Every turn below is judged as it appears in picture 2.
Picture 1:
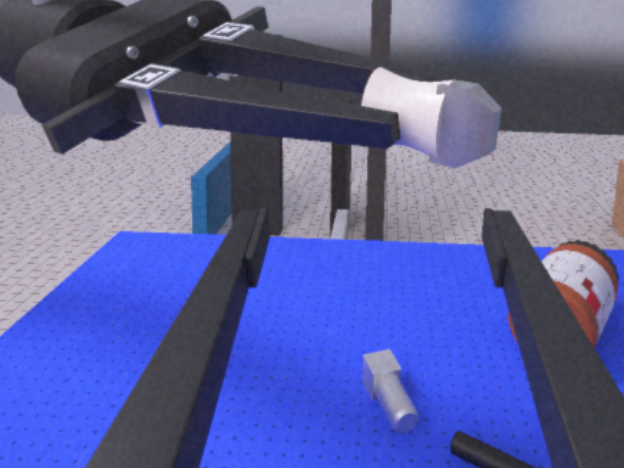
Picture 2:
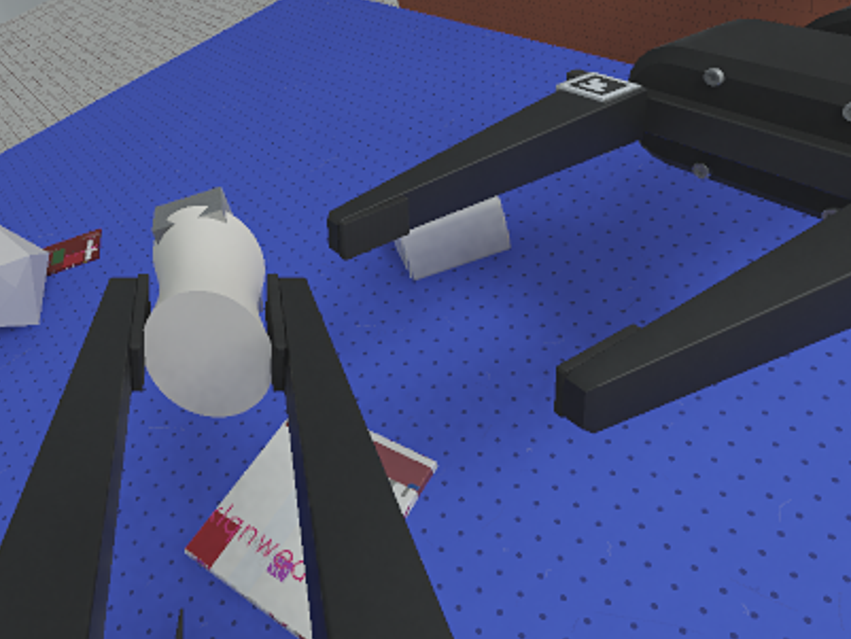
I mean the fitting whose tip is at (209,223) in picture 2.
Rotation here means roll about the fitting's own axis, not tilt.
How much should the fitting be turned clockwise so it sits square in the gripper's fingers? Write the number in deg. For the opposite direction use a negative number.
20.0
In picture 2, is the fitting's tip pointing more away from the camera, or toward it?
away
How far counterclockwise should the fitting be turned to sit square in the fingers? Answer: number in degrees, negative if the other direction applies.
-20.0
